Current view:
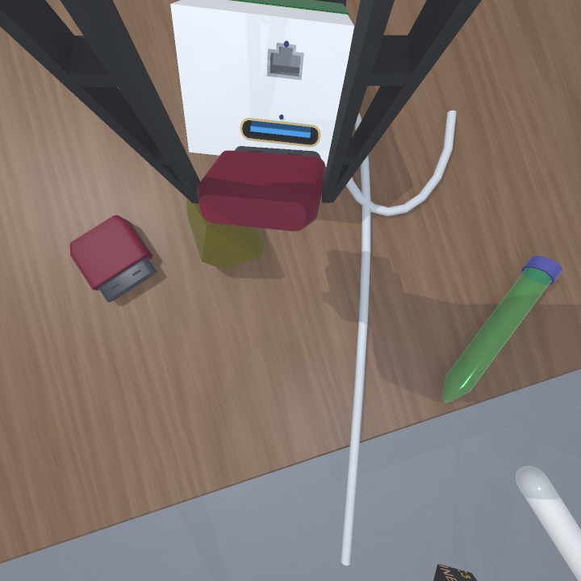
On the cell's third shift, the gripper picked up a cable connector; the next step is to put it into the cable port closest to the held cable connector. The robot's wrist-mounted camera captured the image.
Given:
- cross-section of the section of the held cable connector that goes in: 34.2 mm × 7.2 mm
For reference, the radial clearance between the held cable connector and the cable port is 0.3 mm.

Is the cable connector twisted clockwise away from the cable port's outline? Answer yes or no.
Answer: No

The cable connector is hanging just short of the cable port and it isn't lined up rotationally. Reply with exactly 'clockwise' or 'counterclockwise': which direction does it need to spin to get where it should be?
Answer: clockwise

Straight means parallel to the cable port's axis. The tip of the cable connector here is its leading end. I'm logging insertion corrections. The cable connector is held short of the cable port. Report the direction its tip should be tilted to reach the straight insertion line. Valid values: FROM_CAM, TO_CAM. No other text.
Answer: FROM_CAM

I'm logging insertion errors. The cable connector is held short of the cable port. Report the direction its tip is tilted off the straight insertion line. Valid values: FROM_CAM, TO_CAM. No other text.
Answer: TO_CAM

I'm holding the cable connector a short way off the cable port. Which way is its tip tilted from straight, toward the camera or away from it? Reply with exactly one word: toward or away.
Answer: toward

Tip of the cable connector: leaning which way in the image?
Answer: Right

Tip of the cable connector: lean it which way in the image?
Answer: Left

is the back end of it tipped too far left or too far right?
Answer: left

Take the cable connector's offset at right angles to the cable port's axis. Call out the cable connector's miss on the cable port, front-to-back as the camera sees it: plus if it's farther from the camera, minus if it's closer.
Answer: -1.6 mm

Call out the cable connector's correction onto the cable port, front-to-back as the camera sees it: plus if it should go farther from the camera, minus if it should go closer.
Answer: +1.6 mm
